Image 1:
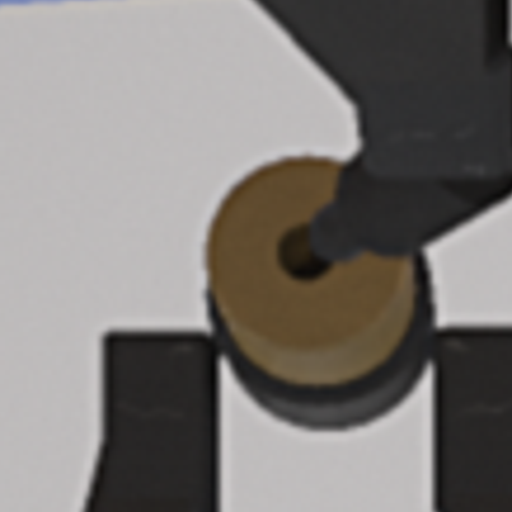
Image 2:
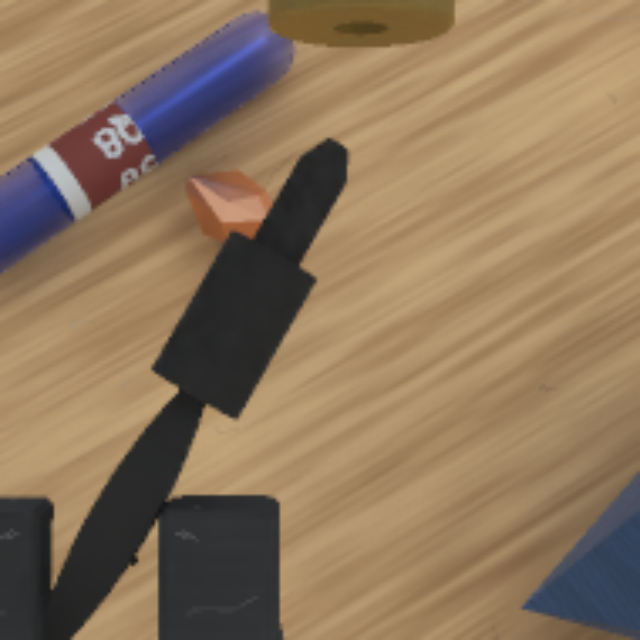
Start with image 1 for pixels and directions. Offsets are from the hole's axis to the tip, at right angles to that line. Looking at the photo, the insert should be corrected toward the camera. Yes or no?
No
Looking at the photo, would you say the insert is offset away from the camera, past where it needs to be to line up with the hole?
No
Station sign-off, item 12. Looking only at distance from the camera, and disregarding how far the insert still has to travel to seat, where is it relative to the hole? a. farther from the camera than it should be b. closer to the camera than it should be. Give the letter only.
b
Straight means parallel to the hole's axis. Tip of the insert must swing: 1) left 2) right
2
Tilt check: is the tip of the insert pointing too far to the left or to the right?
left
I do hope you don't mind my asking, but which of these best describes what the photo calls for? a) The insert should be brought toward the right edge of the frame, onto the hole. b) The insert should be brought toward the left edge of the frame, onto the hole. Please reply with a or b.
b
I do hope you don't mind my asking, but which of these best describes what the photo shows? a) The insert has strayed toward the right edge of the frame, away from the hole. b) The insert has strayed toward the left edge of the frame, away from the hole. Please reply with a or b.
a
